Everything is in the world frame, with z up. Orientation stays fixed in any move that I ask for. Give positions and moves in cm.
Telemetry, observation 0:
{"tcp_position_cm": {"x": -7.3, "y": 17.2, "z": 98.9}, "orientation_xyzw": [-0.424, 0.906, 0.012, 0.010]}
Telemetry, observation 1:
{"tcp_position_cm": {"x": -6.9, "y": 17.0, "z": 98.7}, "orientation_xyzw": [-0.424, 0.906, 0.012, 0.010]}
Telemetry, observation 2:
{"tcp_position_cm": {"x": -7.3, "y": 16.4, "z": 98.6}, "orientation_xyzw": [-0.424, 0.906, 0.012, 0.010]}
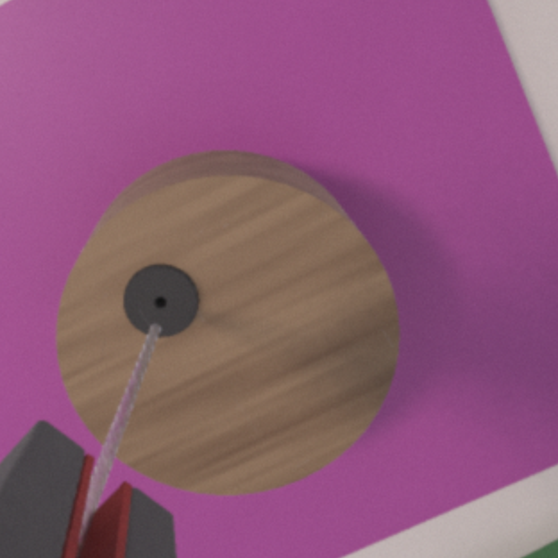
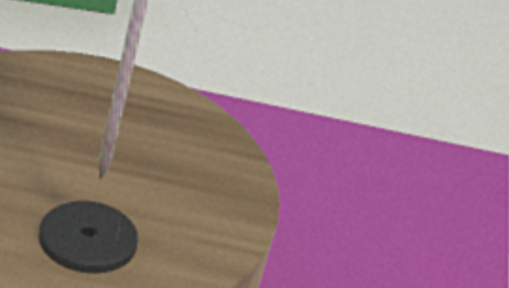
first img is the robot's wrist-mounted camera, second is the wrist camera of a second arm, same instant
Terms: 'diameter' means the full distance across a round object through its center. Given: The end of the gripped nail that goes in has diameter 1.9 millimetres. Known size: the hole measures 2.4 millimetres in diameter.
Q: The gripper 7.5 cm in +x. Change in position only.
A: {"x": 7.5, "y": 0.0, "z": 0.0}

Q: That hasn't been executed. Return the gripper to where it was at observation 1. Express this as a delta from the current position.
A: {"x": 0.4, "y": 0.6, "z": 0.1}
